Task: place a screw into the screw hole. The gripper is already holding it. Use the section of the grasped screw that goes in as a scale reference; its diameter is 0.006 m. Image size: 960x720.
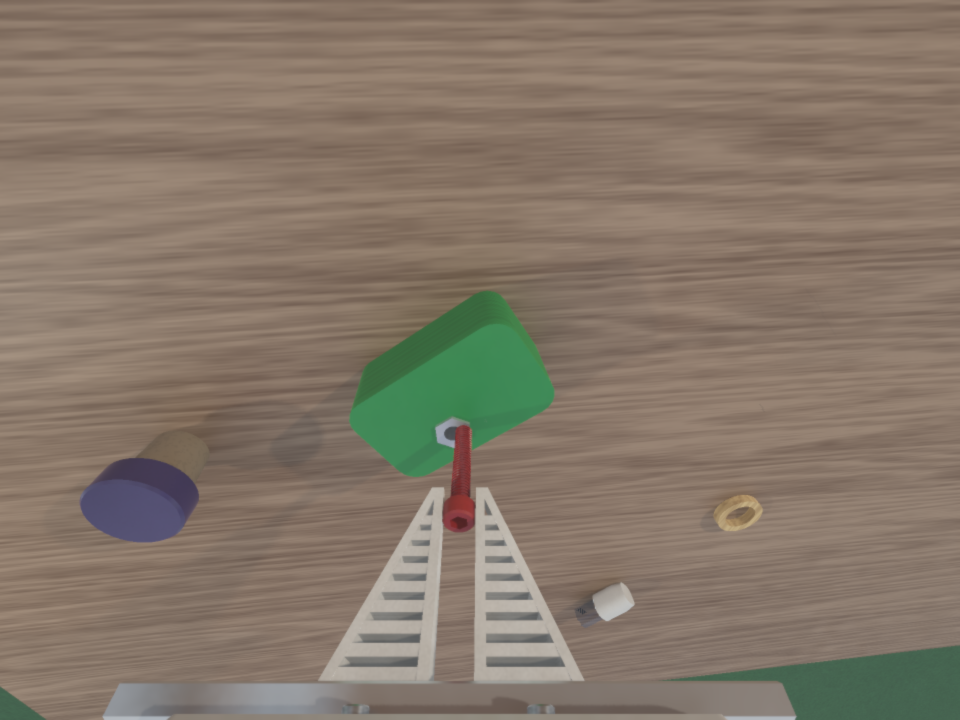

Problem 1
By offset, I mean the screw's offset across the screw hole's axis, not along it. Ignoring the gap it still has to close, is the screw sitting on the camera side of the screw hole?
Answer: Yes
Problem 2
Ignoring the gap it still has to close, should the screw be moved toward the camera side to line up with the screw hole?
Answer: No
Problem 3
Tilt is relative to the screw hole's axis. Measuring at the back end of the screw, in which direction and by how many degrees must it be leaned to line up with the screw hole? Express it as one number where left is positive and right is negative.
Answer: -4.8°
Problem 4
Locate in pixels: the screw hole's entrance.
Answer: (453, 433)
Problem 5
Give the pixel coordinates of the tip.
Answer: (463, 431)
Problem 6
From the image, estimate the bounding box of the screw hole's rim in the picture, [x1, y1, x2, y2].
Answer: [444, 426, 462, 440]
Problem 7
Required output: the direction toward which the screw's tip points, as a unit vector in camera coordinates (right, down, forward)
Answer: [0.00, -0.49, 0.87]
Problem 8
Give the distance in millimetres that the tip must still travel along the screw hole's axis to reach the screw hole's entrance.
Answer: 1 mm
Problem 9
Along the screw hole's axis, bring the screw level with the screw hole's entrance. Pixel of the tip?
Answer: (463, 428)
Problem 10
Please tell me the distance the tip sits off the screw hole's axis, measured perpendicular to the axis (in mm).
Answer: 4
